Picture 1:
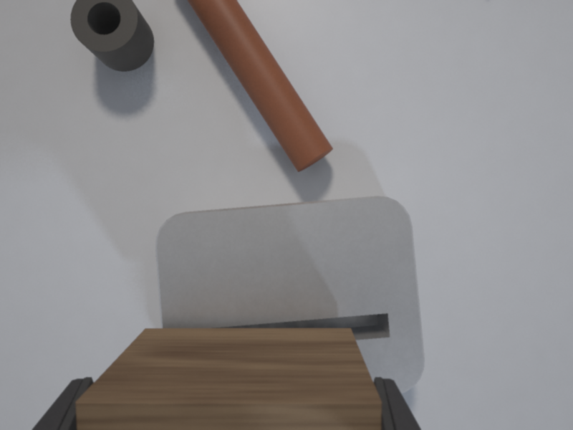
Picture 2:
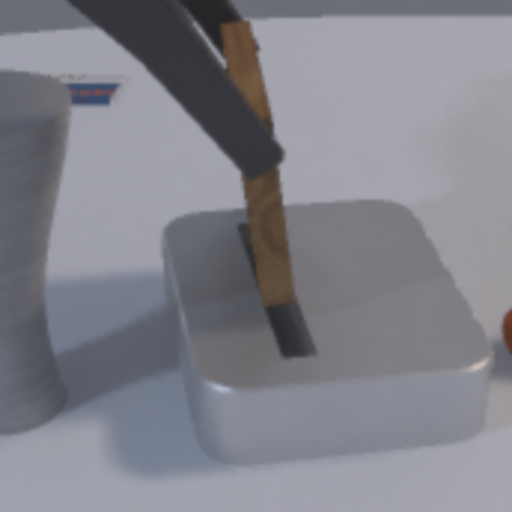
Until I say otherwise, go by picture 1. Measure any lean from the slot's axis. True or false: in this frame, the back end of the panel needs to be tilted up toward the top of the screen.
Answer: True
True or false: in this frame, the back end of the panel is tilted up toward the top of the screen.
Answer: False
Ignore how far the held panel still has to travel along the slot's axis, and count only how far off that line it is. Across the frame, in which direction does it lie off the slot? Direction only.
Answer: left
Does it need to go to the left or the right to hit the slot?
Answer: right
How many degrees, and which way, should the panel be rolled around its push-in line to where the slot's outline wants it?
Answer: 5° counterclockwise.
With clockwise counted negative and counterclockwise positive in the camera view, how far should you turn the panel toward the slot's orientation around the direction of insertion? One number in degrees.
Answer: +5°
